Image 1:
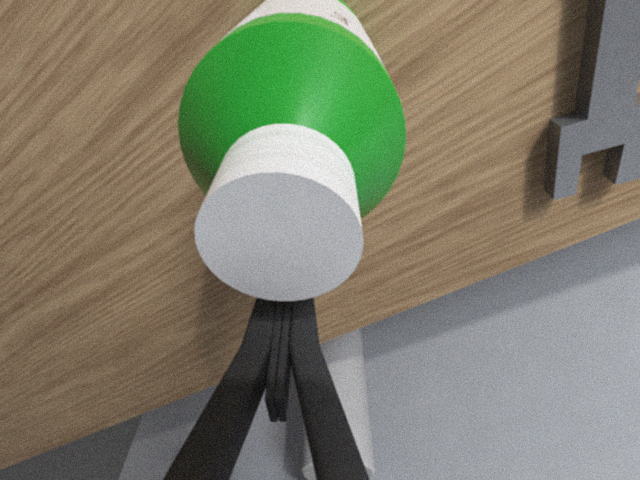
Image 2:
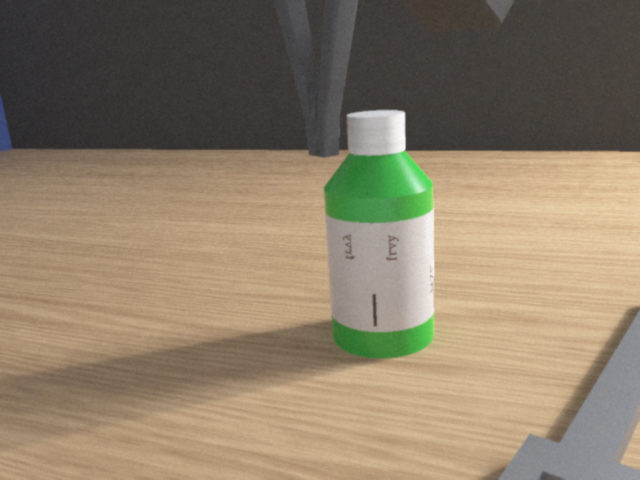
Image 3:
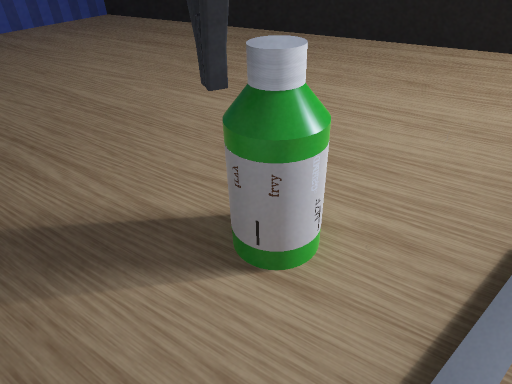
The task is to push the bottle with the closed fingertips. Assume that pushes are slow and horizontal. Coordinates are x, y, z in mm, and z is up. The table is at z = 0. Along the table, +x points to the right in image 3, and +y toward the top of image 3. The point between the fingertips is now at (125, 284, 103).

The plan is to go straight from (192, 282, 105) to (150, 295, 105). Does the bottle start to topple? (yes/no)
yes
